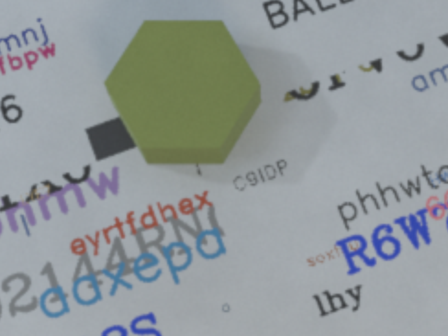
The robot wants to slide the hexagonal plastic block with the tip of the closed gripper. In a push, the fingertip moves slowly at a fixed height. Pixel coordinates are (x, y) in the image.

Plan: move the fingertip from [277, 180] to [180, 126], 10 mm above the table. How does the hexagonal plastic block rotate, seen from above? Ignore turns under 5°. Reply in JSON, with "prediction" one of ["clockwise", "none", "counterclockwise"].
{"prediction": "clockwise"}
